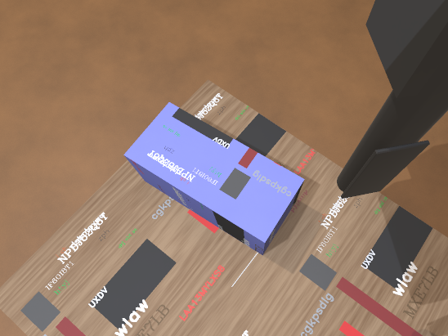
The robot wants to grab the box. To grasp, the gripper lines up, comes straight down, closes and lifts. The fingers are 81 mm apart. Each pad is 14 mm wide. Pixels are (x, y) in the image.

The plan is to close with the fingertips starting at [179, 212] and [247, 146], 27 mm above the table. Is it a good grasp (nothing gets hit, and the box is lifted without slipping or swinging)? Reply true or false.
true
